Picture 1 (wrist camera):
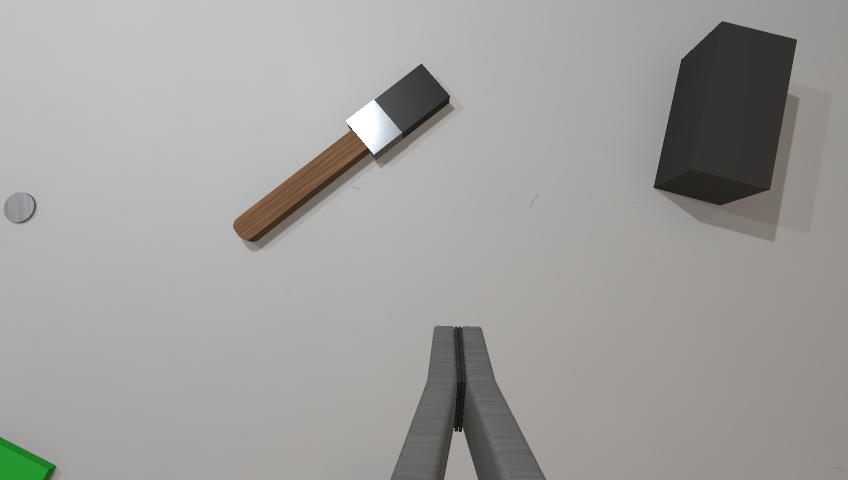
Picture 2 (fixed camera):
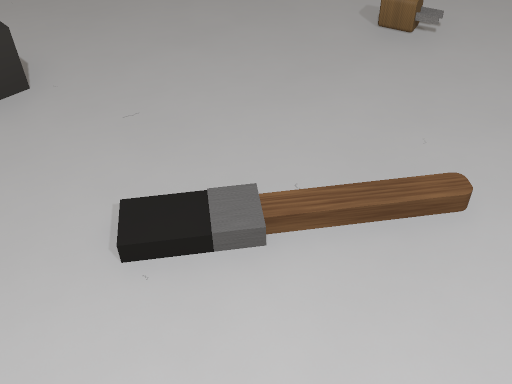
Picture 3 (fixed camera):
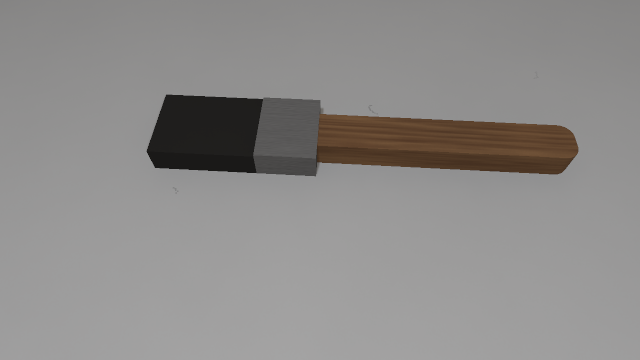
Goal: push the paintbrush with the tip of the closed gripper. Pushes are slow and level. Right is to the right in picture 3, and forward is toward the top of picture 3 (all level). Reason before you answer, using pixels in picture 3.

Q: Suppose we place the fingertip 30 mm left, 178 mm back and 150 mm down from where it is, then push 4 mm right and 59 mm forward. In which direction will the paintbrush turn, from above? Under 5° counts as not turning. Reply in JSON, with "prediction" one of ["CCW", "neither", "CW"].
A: Center of mass: [334, 138]
Path: [362, 213] to [363, 103]
Looking along the push, its line passes 12 mm right of the center of mass.
Pushing on the right turns it counterclockwise.
Answer: {"prediction": "CCW"}
